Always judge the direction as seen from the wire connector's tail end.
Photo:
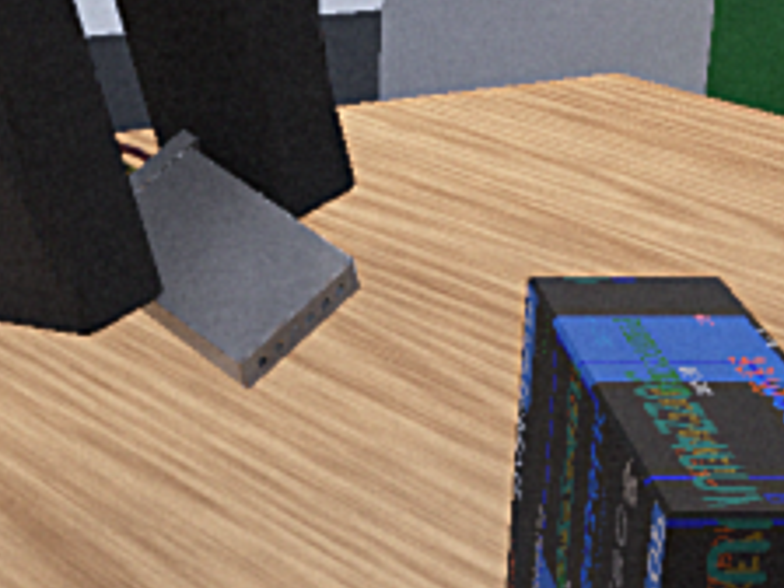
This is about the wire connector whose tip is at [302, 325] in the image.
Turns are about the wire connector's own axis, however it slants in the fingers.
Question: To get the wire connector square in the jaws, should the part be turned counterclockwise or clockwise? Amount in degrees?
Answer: 19.4° counterclockwise
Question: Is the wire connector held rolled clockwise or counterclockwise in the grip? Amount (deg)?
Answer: 19.4° clockwise
